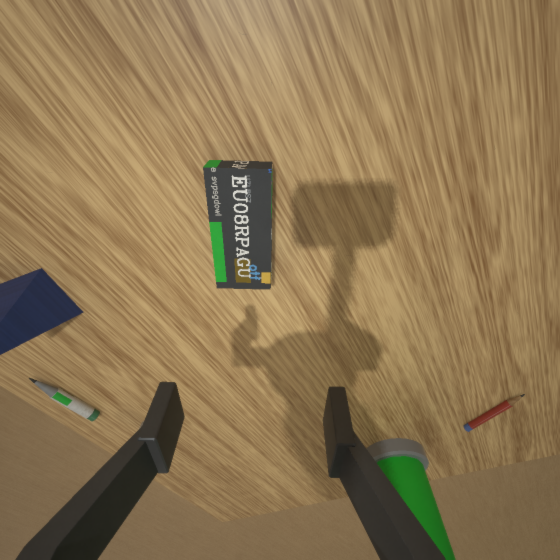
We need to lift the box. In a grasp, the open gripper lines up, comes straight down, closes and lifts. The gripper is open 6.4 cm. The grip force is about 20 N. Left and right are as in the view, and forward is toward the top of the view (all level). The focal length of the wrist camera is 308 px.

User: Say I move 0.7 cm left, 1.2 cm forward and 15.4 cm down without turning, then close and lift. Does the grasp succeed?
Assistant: No.

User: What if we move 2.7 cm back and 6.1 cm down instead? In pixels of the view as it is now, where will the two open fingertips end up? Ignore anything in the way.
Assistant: (214, 342) and (311, 345)

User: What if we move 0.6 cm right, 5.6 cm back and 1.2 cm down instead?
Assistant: (213, 441) and (324, 444)

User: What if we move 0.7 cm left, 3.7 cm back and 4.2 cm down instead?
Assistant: (200, 377) and (302, 380)

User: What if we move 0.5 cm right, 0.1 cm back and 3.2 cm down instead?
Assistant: (208, 348) and (328, 351)

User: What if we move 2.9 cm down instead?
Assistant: (196, 350) and (319, 354)

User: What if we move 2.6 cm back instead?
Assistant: (190, 432) and (320, 436)

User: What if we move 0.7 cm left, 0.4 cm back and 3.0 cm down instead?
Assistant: (184, 354) and (305, 357)

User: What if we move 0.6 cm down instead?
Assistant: (185, 387) and (323, 391)
